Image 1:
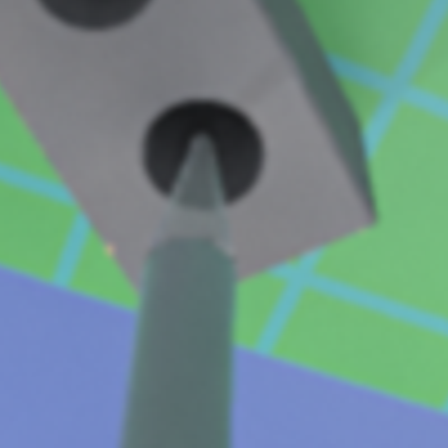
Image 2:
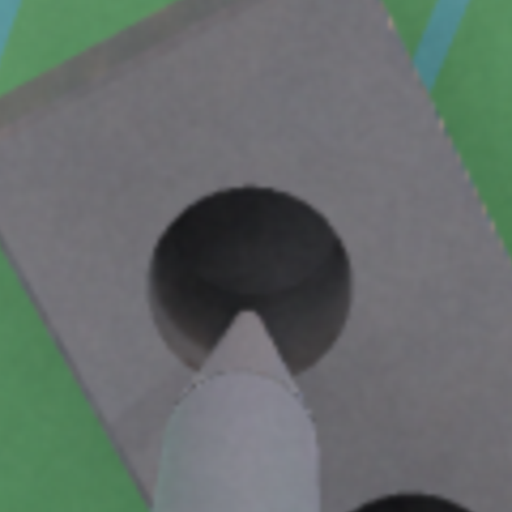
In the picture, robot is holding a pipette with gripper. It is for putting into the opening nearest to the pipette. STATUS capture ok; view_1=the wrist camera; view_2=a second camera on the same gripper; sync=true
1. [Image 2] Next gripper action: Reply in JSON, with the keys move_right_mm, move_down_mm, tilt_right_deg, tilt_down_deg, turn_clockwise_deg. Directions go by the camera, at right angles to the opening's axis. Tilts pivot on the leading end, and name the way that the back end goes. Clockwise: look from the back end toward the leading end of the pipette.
{"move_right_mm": 0.1, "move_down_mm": -2.9, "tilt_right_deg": 0, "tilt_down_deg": 0, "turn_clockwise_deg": 0}
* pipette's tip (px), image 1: [203, 142]
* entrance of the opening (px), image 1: [202, 155]
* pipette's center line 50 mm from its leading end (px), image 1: [182, 354]
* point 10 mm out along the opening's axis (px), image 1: [199, 188]
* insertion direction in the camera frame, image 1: [-0.05, -0.54, 0.84]
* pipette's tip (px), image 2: [247, 323]
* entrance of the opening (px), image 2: [249, 287]
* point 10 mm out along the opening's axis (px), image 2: [247, 316]
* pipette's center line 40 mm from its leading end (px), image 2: [239, 467]
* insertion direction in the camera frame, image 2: [0.07, -0.30, 0.95]
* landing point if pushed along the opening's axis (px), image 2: [248, 319]
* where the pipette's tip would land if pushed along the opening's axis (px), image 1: [203, 137]
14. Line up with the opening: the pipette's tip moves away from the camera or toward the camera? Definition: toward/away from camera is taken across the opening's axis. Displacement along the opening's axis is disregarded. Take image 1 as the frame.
away
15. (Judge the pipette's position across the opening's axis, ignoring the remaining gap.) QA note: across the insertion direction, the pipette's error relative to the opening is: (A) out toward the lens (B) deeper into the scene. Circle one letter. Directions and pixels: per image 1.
A
